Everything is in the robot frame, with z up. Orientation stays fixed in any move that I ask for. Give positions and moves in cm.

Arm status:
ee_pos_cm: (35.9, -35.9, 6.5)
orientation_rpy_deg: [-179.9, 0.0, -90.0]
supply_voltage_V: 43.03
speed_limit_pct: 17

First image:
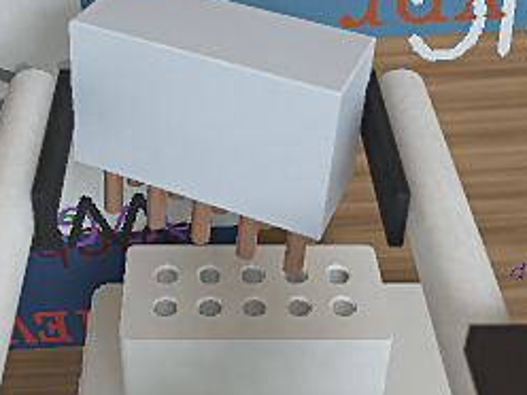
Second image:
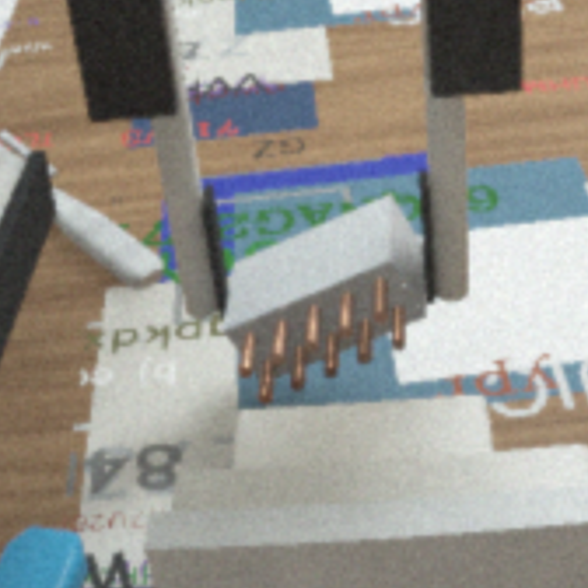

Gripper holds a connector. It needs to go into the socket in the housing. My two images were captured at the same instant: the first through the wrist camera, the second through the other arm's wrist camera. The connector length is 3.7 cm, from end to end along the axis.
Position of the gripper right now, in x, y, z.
(35.9, -35.9, 6.5)
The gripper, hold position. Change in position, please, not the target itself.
(0.0, 0.0, 0.0)
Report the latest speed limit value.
17%
